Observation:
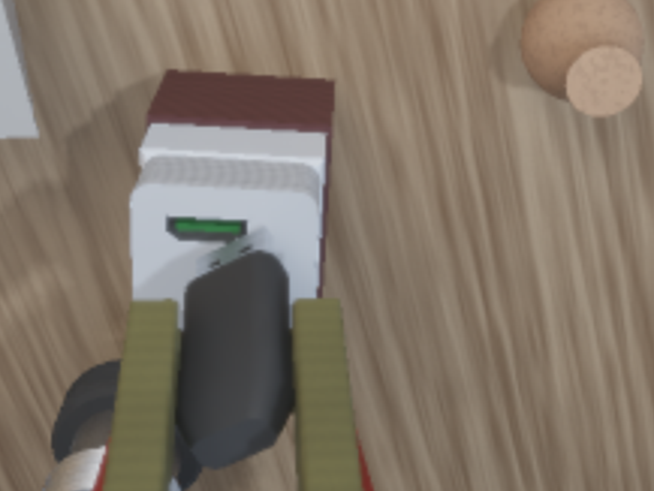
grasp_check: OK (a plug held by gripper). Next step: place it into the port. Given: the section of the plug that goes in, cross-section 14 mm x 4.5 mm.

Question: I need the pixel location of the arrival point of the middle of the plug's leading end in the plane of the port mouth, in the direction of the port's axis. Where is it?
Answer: [237, 248]
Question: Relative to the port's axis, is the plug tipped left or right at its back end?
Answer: Right
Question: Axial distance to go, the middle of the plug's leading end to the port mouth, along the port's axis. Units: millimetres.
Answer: 0.6 mm
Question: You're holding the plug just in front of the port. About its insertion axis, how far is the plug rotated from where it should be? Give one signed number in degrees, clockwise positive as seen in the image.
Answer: -31°
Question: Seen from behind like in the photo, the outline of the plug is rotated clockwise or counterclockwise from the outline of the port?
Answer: counterclockwise
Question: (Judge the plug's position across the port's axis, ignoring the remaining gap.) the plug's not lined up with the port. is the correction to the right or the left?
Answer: to the left
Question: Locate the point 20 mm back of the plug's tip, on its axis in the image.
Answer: [236, 327]
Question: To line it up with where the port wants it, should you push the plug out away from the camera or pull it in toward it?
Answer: Pull in
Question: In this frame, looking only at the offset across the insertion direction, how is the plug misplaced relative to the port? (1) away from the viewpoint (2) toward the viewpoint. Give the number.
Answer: 1
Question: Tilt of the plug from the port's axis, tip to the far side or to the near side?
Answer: Near side
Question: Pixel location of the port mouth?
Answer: [206, 230]
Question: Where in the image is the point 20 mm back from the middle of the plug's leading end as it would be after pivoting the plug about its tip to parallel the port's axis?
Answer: [223, 316]
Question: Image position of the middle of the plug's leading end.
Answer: [237, 250]
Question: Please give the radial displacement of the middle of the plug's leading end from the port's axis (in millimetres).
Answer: 6.5
